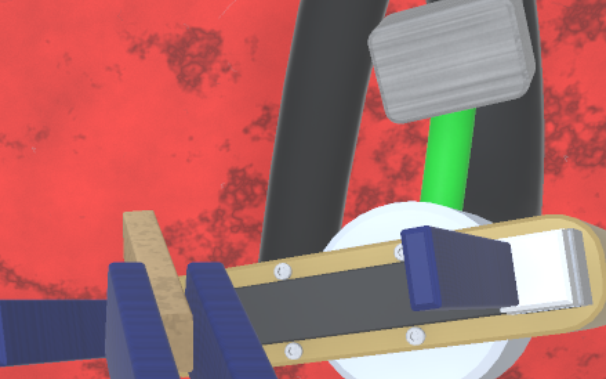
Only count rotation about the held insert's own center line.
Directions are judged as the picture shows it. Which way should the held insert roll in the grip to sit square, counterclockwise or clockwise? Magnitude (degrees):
4.1° clockwise
